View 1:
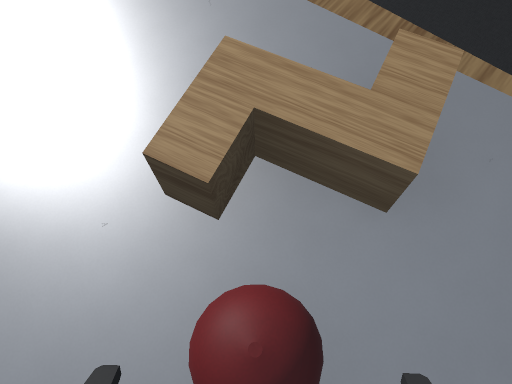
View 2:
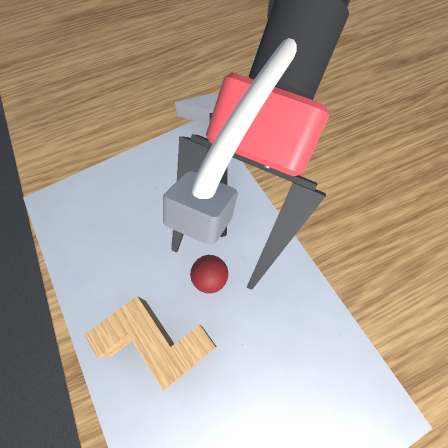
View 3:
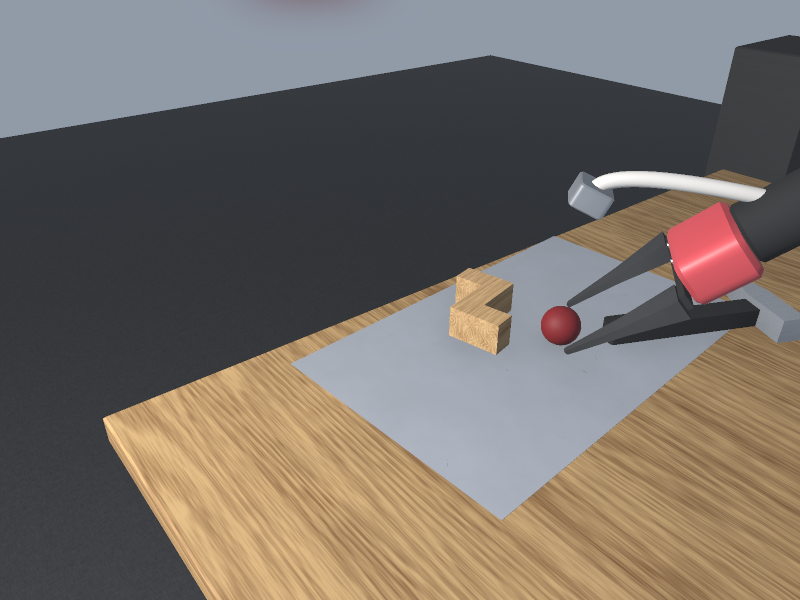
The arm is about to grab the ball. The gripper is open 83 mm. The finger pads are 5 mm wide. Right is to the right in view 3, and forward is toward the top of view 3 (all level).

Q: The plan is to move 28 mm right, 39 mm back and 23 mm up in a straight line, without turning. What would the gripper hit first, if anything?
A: Nothing
